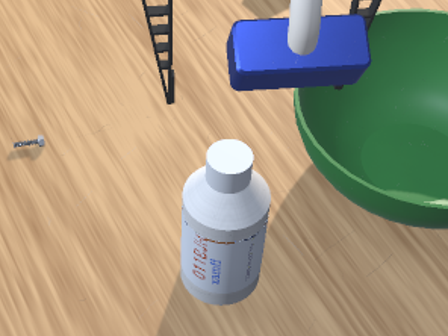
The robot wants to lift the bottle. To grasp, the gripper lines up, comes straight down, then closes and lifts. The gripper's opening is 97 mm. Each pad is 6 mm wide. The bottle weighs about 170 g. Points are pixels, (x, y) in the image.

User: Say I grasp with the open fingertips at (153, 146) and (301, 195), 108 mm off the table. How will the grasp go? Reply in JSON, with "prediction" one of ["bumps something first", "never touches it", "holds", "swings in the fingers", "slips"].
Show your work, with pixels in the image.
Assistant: Way in: clear.
The fingers overlap it by 14 mm from their tips.
Width at the pads: 27 mm
Once gripped, the pads press on it head-on.
Weight: about 170 g
Center of mass: (223, 228), 0 mm horizontally from the middle of where it's gripped
The pads can hold that.
Answer: {"prediction": "holds"}
